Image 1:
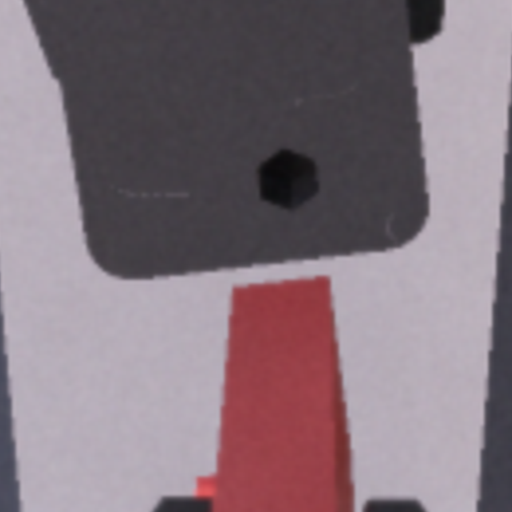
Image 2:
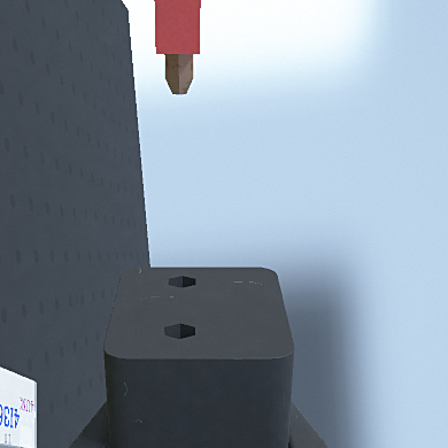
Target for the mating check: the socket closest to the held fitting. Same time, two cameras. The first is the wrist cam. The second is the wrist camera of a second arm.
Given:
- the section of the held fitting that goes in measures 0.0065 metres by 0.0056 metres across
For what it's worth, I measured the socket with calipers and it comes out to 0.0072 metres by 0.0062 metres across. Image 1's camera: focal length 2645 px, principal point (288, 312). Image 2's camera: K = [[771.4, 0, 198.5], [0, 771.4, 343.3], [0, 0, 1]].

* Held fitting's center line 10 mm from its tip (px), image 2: (178, 40)
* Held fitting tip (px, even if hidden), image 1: (293, 337)
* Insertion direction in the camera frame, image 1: [-0.01, -0.39, 0.92]
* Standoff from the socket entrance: 41 mm
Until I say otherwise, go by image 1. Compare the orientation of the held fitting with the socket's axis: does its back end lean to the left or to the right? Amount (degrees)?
0.7° left
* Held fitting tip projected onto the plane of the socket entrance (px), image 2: (181, 281)
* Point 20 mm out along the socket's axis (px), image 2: (181, 195)
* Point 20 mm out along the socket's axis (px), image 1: (289, 250)
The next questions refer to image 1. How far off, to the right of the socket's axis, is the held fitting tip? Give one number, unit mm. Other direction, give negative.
0
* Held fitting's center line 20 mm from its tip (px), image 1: (292, 414)
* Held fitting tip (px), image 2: (179, 92)
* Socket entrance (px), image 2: (182, 281)
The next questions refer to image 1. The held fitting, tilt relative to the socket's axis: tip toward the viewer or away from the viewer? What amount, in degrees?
4.8° away
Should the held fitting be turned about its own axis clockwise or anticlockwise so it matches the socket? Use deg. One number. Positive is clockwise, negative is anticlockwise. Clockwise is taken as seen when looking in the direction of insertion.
0.0
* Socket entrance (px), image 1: (287, 179)
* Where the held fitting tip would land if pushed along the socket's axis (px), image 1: (289, 180)
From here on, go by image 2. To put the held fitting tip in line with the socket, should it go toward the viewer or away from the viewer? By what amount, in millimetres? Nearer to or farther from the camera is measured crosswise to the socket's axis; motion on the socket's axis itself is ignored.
0 mm
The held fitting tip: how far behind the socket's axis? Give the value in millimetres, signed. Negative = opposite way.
0
